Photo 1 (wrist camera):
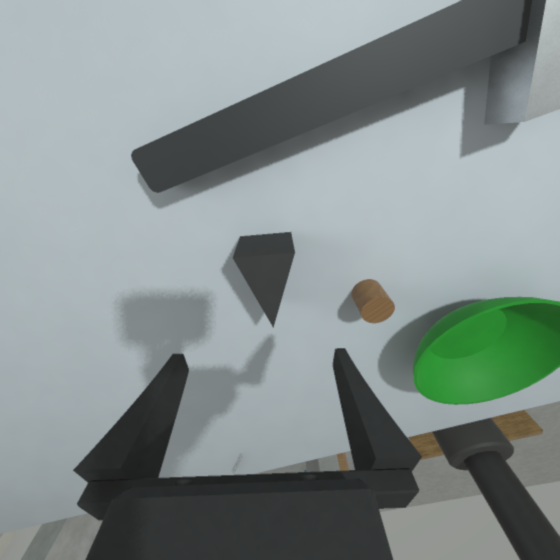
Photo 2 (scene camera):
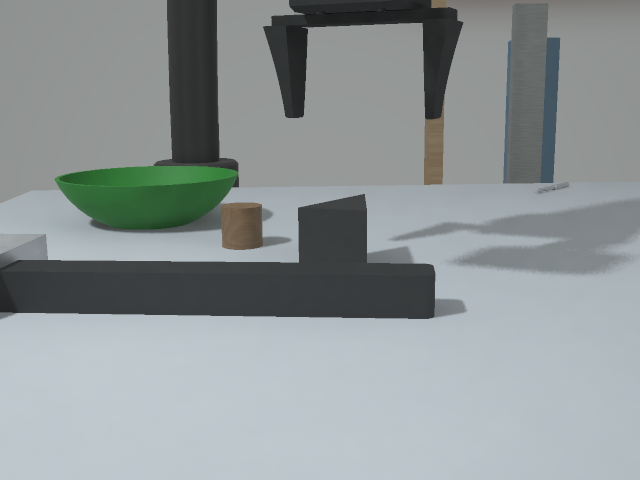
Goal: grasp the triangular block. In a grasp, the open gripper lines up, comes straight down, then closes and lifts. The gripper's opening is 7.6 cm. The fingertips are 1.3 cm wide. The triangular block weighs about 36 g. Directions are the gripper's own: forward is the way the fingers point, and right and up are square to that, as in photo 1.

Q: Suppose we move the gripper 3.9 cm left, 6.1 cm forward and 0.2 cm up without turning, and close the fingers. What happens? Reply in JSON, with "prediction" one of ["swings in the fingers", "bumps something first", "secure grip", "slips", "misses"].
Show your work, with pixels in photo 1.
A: Open fingertips: (159, 292) and (263, 289)
Their height above the table: 2.0 cm
Way in: a finger hits the triangular block at (268, 308).
Answer: {"prediction": "bumps something first"}

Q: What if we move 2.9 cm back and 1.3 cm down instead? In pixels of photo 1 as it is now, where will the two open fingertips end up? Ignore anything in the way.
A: (172, 435) and (345, 428)

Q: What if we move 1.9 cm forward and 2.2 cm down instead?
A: (204, 359) and (323, 355)
